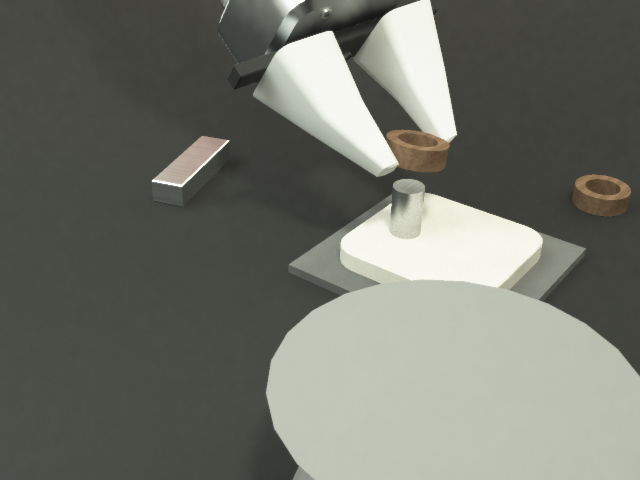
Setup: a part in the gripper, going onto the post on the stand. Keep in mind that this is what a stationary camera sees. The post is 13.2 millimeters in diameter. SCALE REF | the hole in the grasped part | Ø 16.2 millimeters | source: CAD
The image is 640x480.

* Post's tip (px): (409, 186)
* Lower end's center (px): (413, 161)
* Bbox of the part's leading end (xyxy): [382, 150, 445, 172]
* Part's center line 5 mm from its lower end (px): (416, 149)
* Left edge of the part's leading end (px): (382, 155)
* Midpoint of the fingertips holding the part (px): (419, 157)
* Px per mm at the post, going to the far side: 1.1
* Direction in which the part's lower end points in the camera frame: [-0.14, 0.90, 0.41]
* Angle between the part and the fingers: 53°
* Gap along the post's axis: 10.8 mm
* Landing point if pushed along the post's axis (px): (411, 185)

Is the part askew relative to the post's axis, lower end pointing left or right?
Left

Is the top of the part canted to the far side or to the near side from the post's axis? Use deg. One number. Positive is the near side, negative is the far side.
-8
